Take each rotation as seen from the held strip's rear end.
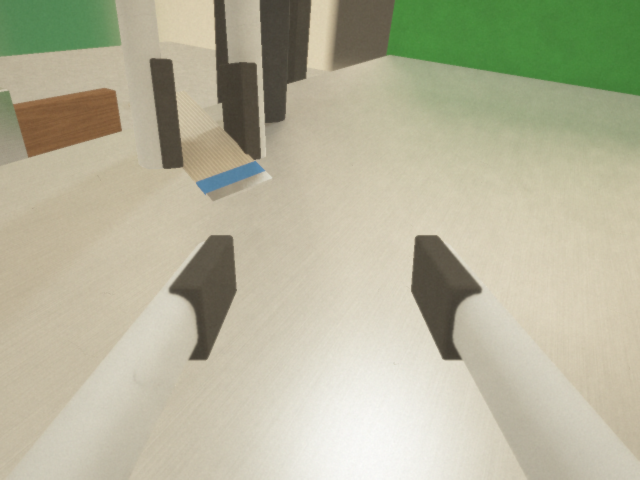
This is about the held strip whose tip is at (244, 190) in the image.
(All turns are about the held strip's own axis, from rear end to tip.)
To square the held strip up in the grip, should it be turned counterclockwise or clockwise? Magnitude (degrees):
Counterclockwise, 9°
